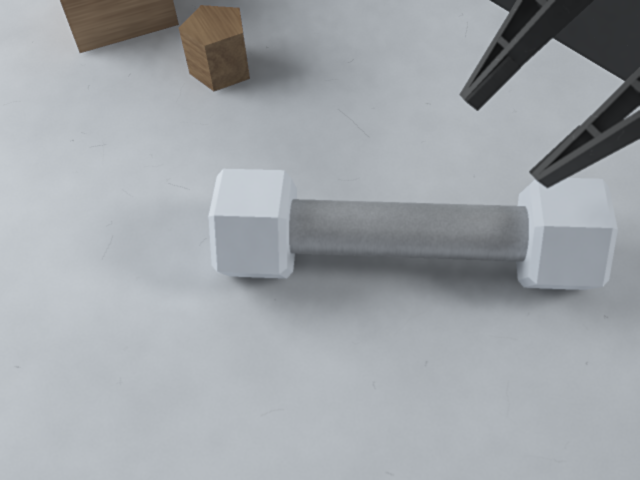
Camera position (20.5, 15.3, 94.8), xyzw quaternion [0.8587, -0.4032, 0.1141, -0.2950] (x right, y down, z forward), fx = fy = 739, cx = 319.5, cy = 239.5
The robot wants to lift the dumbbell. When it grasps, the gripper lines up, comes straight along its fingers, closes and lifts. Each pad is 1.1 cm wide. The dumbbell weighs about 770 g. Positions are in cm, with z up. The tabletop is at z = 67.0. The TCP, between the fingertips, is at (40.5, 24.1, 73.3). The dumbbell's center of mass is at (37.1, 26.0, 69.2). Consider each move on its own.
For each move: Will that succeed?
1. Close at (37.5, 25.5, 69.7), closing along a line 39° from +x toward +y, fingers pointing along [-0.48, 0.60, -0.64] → Yes
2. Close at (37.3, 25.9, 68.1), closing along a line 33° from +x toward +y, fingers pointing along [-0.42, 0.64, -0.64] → Yes
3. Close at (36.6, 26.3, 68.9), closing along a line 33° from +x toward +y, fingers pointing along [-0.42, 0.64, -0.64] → Yes
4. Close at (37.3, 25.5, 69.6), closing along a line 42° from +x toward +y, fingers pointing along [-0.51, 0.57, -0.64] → Yes
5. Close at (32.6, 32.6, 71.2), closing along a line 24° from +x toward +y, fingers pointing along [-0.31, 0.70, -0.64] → No
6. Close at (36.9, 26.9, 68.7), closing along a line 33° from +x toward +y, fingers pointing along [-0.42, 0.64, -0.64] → Yes
